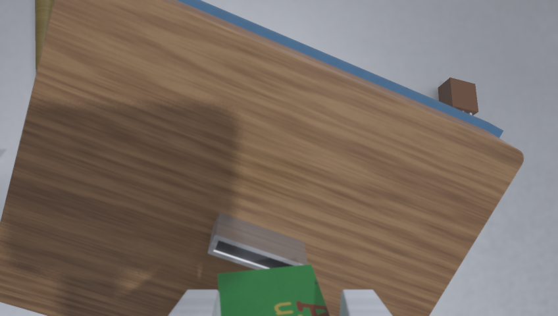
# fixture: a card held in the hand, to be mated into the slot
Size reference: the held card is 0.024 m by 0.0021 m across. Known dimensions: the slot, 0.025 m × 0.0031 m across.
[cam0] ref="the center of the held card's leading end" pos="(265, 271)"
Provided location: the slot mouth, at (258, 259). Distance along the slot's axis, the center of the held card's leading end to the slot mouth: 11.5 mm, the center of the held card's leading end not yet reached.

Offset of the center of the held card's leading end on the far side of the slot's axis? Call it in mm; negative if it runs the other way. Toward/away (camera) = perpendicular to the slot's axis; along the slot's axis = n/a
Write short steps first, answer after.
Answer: Leading end at (265, 271), slot at (258, 259)
Gap along the axis ≈ 11.5 mm
Pushed straight in, it lands at (264, 248)
Its miss has a component of 11.7 px nearer to the camera
Scale that way ≈ 3.12 px/mm
Offset = 11.7 / 3.12 = 3.7 mm
Answer: -3.7

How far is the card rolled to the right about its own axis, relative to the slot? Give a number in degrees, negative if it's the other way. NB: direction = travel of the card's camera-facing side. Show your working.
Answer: Across its leading end, its midline runs from (217, 276) to (311, 266)
Matched to the slot, that would run from (220, 261) to (307, 281)
So it's rolled about 23° to the left
Answer: -23

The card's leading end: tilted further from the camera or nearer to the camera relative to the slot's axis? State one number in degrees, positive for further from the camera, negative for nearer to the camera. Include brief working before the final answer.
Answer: If it were straight, the card would be seen about 33° from end-on
It's seen about 40° from end-on
Its back end leans 40 - 33 = 7° further from the camera, so its leading end points nearer to the camera
Answer: -7

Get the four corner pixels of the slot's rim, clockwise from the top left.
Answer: (218, 241), (301, 269), (297, 278), (214, 250)

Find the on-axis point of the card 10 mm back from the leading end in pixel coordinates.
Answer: (270, 299)

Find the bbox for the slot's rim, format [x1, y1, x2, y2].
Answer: [214, 241, 301, 278]

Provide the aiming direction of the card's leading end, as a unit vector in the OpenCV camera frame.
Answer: [-0.16, -0.42, 0.89]

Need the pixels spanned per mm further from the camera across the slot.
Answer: 3.1
